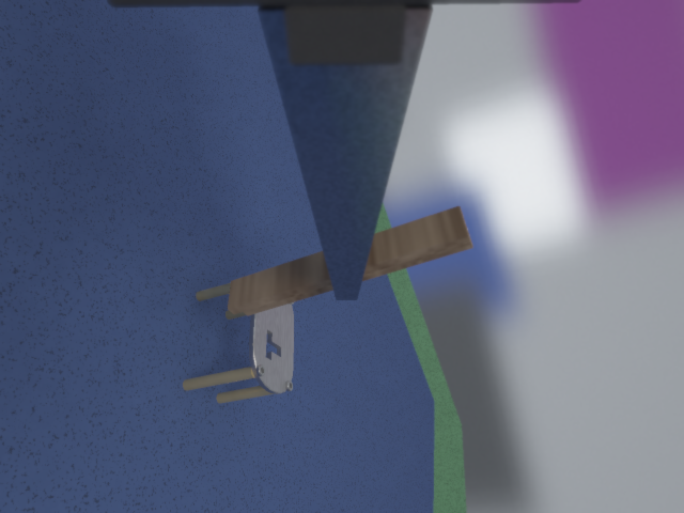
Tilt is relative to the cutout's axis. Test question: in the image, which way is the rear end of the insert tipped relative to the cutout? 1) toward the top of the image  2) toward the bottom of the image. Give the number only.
1
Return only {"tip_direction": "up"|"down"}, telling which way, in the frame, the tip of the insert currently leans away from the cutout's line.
{"tip_direction": "down"}
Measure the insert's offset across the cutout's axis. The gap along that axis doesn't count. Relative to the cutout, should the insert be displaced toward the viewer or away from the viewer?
Away from the viewer
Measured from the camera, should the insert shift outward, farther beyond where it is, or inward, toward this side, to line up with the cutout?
Outward
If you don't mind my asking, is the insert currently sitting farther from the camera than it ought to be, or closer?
closer
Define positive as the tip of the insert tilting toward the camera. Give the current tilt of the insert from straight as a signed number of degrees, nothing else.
2
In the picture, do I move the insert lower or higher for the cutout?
Move it lower in the picture.
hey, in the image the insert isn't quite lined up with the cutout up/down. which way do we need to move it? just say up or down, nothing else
down
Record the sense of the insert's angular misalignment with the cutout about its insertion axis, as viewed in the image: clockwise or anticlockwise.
clockwise
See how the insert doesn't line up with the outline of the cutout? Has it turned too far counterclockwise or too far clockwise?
clockwise
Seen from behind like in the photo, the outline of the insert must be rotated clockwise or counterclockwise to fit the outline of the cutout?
counterclockwise
